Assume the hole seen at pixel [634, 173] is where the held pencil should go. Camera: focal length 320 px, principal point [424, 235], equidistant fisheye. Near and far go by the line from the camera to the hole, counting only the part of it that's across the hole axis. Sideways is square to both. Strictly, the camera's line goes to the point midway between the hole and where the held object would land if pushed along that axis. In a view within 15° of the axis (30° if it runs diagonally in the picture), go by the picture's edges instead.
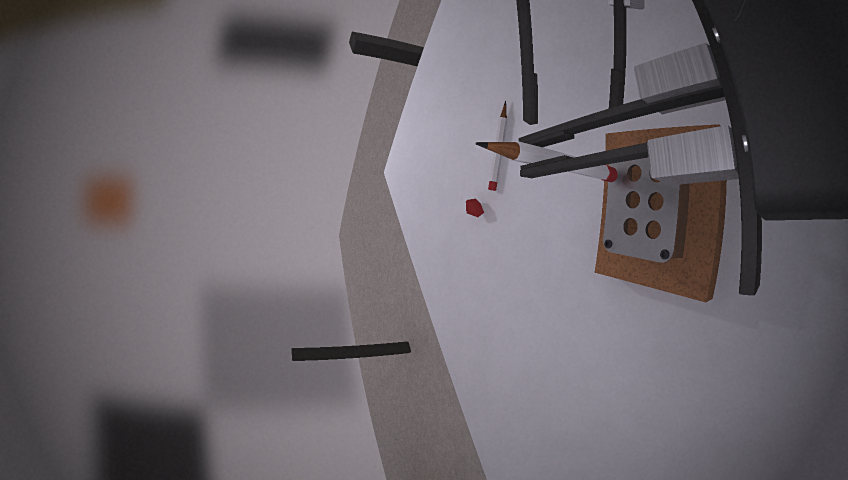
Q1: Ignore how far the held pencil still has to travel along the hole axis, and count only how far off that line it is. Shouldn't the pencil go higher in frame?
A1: Yes
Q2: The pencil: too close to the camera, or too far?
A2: Too far
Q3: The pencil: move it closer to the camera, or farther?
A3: Closer
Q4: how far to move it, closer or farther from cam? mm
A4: closer, 14 mm
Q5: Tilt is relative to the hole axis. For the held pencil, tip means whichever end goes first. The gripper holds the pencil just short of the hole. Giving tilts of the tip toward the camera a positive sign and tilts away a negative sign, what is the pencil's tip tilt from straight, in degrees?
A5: -2°
